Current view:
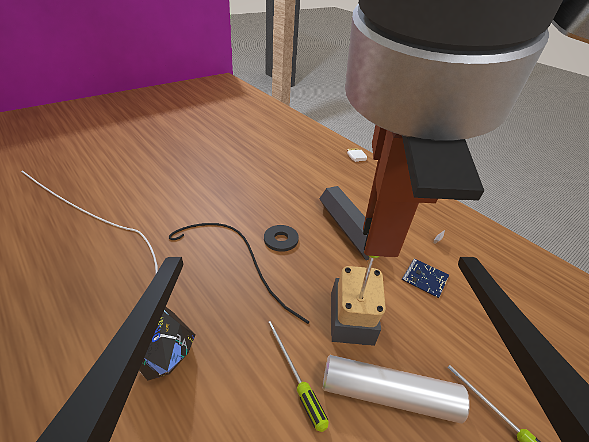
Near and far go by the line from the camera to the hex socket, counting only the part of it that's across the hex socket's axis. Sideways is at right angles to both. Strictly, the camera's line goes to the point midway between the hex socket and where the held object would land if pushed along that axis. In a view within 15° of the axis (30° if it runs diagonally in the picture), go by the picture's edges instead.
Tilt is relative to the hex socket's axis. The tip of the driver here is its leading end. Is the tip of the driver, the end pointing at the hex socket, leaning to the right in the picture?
Yes
